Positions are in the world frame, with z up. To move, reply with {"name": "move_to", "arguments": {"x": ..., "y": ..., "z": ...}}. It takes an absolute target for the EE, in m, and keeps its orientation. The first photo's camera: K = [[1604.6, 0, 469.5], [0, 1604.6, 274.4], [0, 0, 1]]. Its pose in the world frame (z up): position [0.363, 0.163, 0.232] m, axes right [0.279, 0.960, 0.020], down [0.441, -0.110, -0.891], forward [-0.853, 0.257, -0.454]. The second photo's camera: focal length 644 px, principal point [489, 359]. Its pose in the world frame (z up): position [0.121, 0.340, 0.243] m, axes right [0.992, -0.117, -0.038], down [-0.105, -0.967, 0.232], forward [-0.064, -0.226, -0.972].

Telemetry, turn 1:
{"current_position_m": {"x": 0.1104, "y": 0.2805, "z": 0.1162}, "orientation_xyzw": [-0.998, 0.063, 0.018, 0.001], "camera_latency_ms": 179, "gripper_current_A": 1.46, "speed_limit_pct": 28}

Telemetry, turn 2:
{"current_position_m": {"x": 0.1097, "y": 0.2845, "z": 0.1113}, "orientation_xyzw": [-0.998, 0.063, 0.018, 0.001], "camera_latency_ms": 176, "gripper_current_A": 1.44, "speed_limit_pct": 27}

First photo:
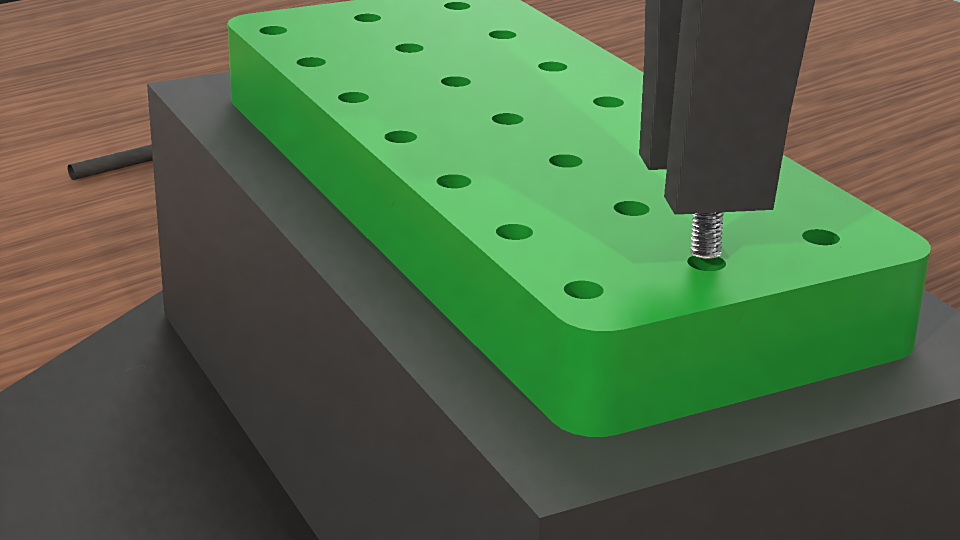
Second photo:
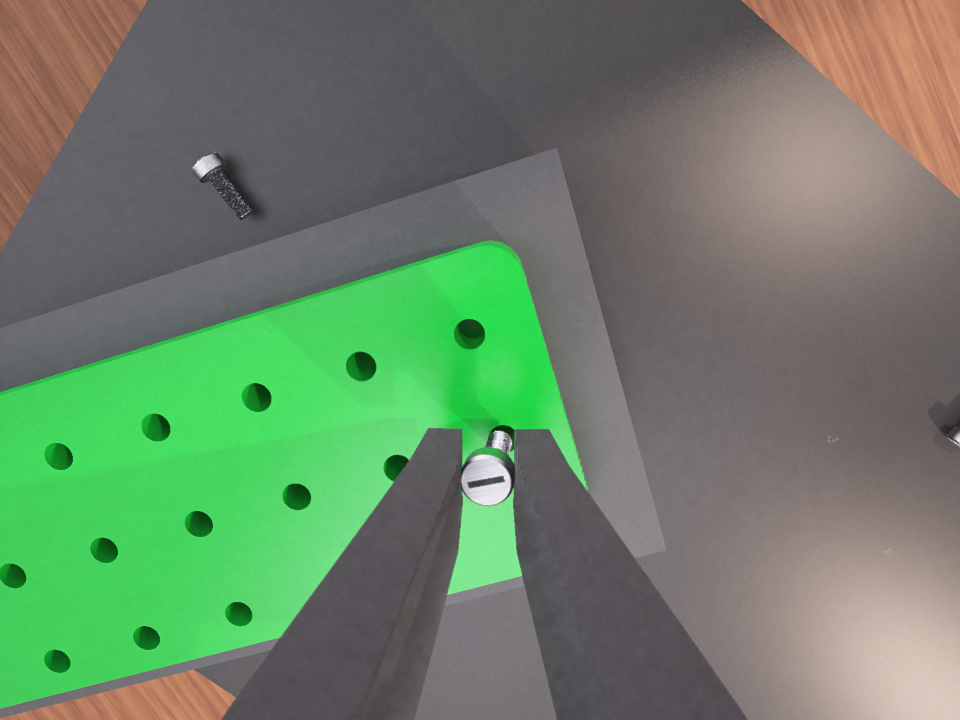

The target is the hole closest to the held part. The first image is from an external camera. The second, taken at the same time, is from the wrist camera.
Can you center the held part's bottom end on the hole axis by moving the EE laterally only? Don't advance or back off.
{"name": "move_to", "arguments": {"x": 0.1105, "y": 0.2845, "z": 0.1113}}

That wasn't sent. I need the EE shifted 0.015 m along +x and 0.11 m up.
{"name": "move_to", "arguments": {"x": 0.1247, "y": 0.2845, "z": 0.2213}}

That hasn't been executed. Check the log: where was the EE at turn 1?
{"x": 0.1104, "y": 0.2805, "z": 0.1162}
